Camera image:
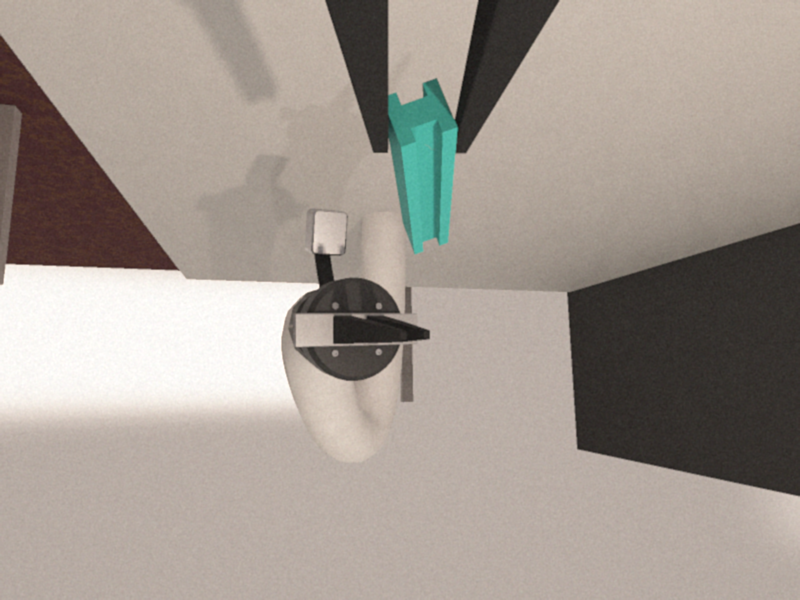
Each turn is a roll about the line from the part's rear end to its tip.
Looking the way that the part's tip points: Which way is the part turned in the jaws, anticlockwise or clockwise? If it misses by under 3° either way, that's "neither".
Anticlockwise
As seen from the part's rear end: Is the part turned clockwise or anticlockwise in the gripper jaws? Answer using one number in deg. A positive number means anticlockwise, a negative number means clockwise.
19
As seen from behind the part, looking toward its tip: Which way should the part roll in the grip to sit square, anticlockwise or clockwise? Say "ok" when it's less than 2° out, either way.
Clockwise
